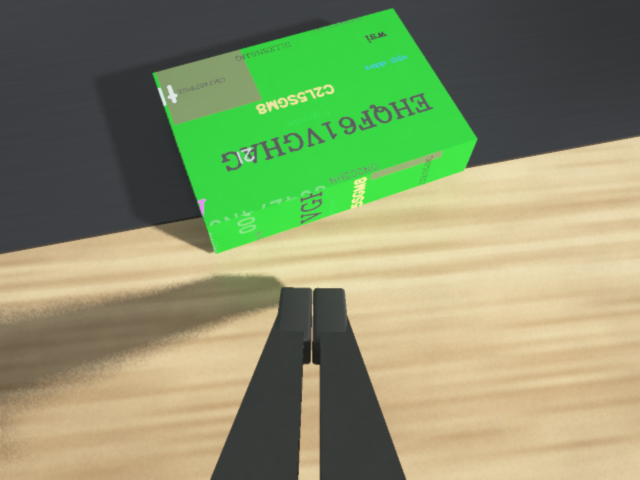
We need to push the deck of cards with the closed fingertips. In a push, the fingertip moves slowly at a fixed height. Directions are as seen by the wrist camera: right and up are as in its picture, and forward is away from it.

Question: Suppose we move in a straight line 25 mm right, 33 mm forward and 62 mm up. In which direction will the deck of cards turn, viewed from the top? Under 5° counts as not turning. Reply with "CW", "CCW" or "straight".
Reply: CCW
